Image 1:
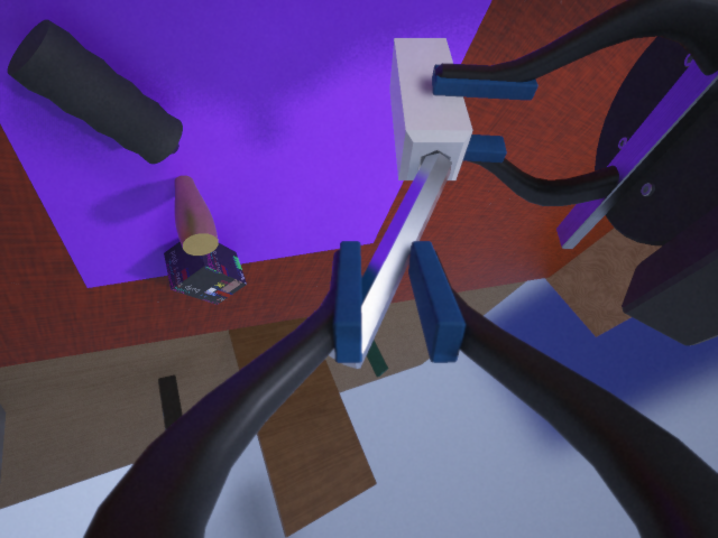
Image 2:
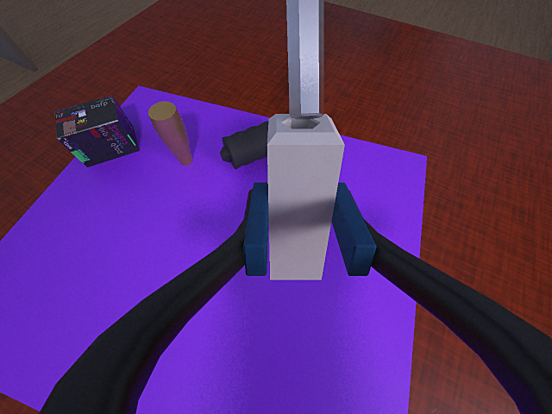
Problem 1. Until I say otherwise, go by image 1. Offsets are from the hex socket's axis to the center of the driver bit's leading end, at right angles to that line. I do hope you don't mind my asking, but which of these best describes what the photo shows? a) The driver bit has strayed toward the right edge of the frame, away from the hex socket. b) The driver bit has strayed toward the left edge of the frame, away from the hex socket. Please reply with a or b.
a
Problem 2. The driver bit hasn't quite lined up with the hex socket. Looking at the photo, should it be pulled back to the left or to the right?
It should be pulled back to the left.
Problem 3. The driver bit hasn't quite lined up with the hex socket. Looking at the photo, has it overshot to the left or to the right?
It has overshot to the right.
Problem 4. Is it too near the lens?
Yes
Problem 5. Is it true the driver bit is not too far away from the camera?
Yes
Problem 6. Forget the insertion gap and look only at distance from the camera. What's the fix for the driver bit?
Move it away from the camera.
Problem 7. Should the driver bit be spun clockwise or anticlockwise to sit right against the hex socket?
clockwise
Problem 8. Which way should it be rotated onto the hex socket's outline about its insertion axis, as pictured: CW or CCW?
CW
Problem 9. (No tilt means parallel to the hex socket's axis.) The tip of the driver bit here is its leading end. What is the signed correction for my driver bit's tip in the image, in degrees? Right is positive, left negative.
-25°
